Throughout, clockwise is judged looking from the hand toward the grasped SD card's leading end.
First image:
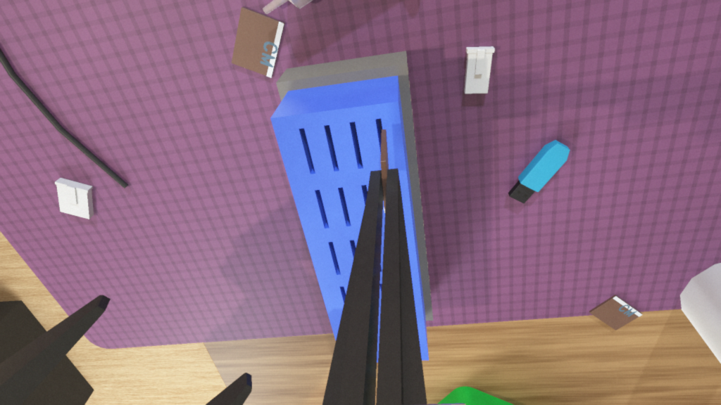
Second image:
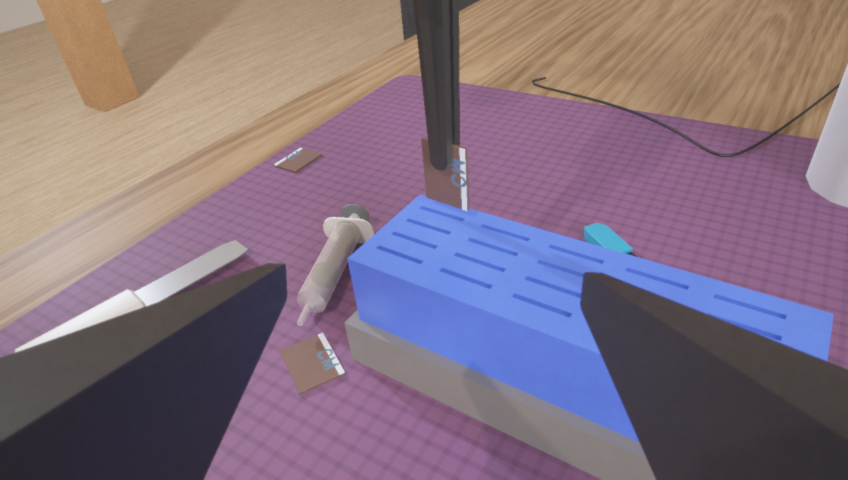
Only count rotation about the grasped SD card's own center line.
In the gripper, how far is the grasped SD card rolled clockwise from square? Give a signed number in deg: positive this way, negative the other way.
4

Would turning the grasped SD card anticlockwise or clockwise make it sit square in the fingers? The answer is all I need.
anticlockwise
